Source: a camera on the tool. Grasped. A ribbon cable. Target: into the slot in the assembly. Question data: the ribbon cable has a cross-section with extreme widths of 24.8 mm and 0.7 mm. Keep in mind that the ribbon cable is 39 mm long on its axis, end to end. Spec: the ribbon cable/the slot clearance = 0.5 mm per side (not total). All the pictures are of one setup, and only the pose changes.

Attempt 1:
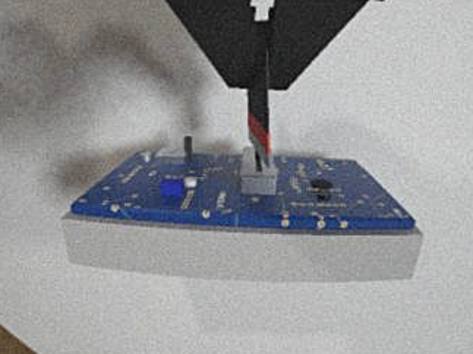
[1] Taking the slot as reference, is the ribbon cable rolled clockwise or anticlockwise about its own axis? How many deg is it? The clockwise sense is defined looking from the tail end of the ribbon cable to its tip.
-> 13° anticlockwise
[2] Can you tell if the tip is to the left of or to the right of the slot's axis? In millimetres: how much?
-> 0.1 mm left
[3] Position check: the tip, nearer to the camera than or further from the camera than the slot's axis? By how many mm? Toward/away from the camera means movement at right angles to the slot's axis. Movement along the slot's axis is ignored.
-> 2.0 mm nearer
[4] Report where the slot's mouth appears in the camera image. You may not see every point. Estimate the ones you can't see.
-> (258, 159)
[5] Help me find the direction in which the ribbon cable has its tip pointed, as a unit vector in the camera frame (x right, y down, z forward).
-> [0.04, 0.91, 0.42]
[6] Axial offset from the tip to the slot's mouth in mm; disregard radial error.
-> 2.7 mm

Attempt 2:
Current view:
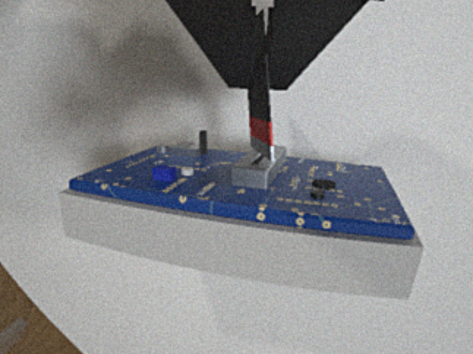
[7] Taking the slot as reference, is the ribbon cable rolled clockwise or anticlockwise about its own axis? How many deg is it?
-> 26° anticlockwise
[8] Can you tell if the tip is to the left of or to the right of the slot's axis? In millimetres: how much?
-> 0.6 mm left
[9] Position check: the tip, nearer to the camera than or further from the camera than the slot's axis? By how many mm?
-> 2.5 mm nearer
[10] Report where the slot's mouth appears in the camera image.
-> (262, 154)
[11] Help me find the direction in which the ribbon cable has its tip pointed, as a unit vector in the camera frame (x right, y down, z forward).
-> [0.07, 0.97, 0.23]
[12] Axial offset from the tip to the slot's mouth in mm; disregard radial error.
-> 0.8 mm

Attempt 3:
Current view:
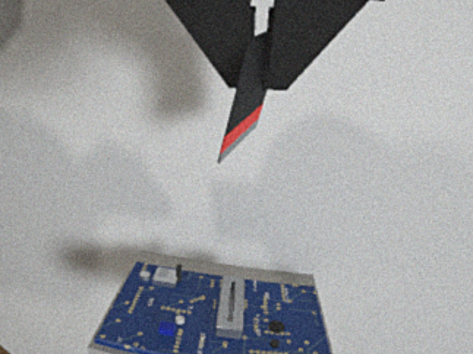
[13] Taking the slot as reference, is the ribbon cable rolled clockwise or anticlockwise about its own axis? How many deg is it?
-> 22° clockwise
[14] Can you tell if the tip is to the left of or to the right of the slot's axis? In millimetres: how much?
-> 5.9 mm left
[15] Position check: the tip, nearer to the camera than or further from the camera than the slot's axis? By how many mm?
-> 4.1 mm nearer
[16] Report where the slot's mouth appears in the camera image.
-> (231, 299)
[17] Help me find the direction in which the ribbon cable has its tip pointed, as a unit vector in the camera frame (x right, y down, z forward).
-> [-0.24, 0.72, 0.65]
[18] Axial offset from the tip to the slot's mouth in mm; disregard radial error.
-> 64.7 mm

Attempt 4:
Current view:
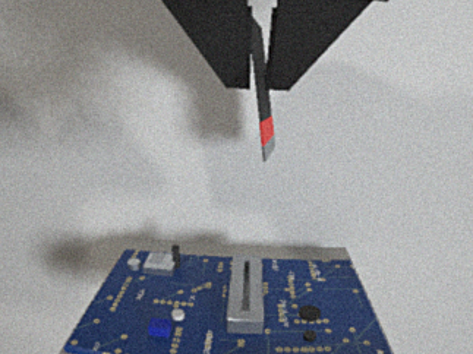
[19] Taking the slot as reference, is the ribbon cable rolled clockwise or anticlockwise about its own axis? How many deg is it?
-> 9° clockwise
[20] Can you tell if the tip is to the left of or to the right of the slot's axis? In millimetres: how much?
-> 4.8 mm right
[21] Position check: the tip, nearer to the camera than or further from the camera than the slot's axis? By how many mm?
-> 10.1 mm further
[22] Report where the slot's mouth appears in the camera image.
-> (246, 283)
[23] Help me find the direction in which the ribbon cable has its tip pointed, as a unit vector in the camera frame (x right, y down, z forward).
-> [0.11, 0.97, 0.20]
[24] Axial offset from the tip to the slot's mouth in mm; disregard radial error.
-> 37.9 mm

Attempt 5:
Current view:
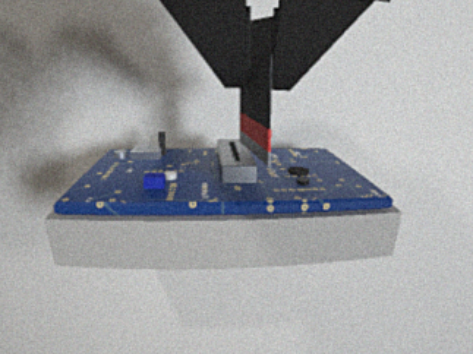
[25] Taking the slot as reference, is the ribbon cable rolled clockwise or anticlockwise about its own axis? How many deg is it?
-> 12° anticlockwise
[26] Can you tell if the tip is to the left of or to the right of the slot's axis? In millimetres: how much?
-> 5.8 mm right
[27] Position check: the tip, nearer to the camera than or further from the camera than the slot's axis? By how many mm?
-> 6.1 mm nearer
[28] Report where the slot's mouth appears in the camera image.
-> (234, 149)
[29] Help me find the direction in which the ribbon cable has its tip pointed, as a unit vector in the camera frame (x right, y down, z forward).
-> [0.00, 0.94, 0.35]
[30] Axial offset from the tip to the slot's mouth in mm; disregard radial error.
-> 0.8 mm

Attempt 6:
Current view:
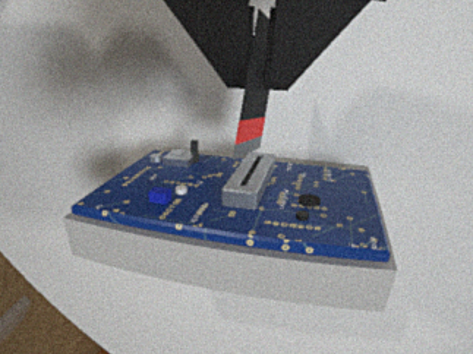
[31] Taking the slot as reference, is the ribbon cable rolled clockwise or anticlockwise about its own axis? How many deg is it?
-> 5° clockwise
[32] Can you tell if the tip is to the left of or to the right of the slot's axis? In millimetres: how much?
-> 1.3 mm left
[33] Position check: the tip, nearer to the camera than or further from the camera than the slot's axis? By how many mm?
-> 5.6 mm nearer
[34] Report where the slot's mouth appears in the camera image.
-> (252, 168)
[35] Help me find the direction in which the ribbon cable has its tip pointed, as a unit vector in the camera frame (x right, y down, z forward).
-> [-0.16, 0.96, 0.24]
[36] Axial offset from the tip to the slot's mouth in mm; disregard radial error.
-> 7.2 mm

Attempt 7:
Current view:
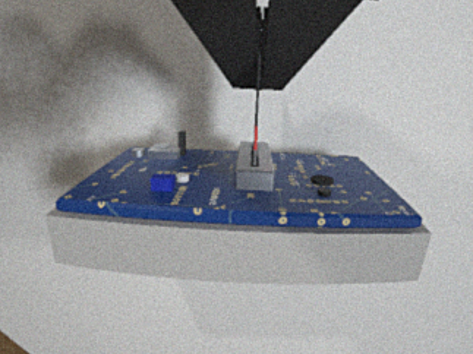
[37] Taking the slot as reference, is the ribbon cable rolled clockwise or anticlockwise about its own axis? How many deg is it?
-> 0°
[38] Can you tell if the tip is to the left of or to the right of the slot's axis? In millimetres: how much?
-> 0.0 mm
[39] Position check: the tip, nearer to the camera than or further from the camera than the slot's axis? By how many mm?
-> 0.0 mm
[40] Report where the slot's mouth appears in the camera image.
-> (254, 153)
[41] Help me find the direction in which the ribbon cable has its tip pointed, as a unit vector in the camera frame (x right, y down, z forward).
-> [-0.04, 0.96, 0.29]
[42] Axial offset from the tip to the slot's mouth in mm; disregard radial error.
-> 0.2 mm

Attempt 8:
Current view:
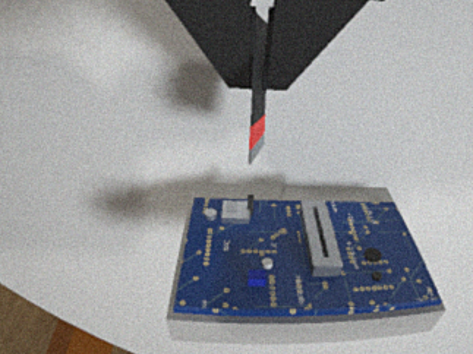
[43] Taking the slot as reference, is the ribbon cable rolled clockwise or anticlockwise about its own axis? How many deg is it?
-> 11° clockwise
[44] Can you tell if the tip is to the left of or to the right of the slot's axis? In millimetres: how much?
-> 23.5 mm left
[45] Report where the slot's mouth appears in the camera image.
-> (320, 229)
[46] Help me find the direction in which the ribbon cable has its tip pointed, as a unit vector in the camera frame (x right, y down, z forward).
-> [-0.04, 0.96, 0.29]
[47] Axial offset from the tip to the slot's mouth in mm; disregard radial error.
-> 29.8 mm
